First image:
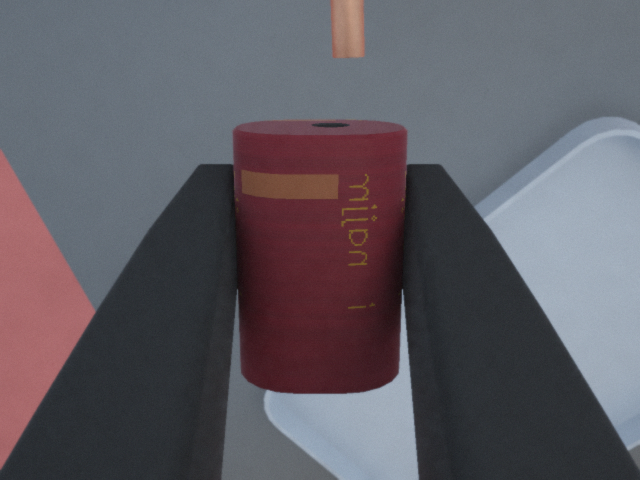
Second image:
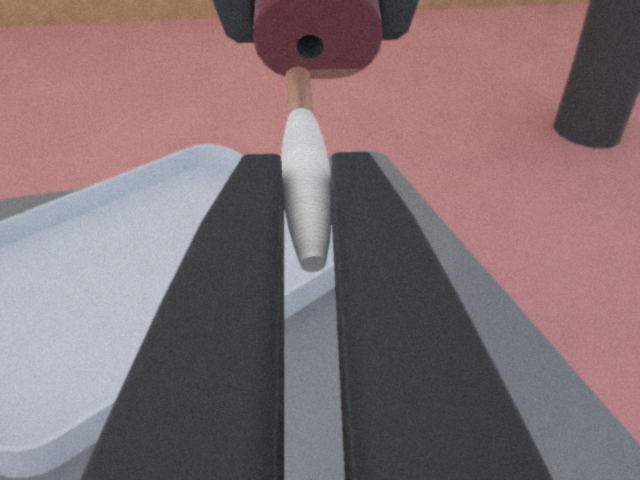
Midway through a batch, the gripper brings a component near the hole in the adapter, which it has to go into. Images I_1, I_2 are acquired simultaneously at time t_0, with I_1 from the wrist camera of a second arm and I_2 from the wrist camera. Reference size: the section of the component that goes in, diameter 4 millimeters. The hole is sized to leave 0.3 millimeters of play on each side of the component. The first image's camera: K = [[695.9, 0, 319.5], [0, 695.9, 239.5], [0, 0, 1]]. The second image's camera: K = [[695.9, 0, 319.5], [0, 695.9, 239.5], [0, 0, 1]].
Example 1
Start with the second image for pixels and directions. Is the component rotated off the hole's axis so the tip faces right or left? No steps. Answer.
left
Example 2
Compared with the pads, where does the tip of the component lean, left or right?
left
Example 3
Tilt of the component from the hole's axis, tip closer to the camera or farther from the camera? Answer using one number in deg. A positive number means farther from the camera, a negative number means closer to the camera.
0
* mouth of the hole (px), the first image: [330, 125]
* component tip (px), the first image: [348, 57]
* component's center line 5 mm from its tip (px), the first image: [347, 15]
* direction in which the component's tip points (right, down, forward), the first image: [0.04, 0.96, 0.27]
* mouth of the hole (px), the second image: [310, 47]
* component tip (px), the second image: [297, 76]
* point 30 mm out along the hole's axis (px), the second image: [314, 166]
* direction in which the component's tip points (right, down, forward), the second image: [-0.07, -0.75, 0.66]
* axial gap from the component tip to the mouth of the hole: 8 mm
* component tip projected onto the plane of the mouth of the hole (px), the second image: [297, 47]
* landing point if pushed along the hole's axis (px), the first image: [347, 124]
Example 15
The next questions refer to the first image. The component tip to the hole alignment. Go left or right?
left
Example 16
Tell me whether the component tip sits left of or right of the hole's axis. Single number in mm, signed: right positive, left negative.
2
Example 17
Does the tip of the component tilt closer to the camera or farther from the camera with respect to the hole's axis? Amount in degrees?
0°
